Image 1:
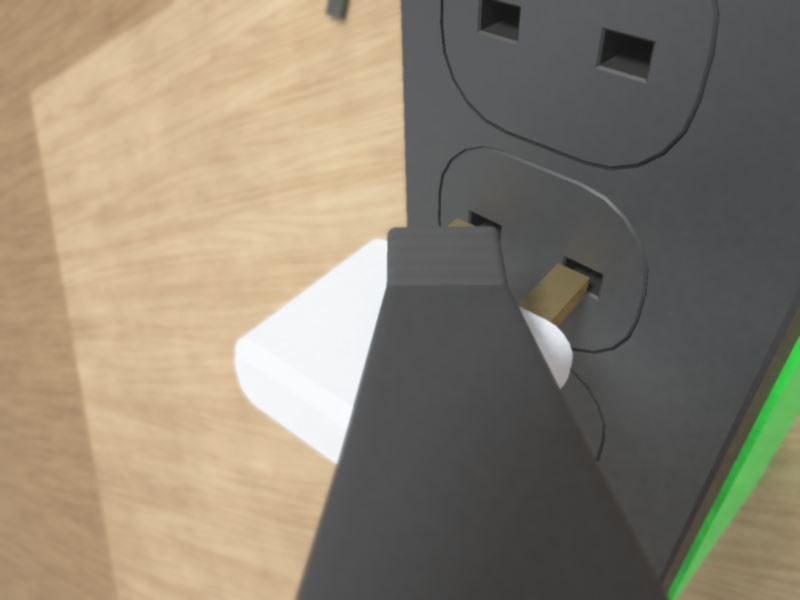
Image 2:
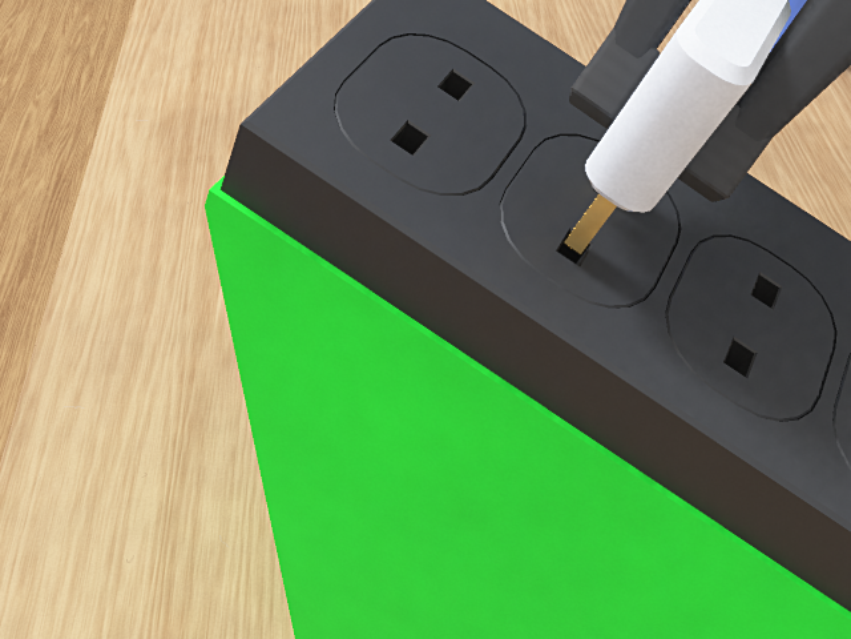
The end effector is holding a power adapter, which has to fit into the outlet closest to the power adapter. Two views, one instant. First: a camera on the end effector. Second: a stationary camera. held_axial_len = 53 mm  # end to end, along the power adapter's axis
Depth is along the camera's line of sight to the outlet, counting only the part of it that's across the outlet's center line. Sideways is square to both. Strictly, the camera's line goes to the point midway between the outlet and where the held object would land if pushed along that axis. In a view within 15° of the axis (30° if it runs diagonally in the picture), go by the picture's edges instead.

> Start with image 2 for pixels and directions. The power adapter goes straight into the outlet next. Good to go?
No. Swing the power adapter's back end 5° closer to the camera, pivoting on its tip. Turn it 2° counterclockwise, as seen from its back end. Move the power adapter 1.3 mm farther from the camera. Then slide it straight in.
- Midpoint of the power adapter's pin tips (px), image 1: (520, 253)
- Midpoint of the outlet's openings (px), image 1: (530, 252)
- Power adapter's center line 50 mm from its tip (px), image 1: (341, 424)
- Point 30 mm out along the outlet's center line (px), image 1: (422, 336)
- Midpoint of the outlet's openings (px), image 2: (593, 216)
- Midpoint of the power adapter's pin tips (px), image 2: (594, 215)
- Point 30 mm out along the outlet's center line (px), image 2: (666, 118)
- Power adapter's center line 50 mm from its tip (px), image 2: (734, 25)
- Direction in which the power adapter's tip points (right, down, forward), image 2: [-0.38, 0.60, 0.71]
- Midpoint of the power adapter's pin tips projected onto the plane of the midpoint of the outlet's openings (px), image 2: (591, 219)
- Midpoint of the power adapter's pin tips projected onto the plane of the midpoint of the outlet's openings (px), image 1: (524, 249)
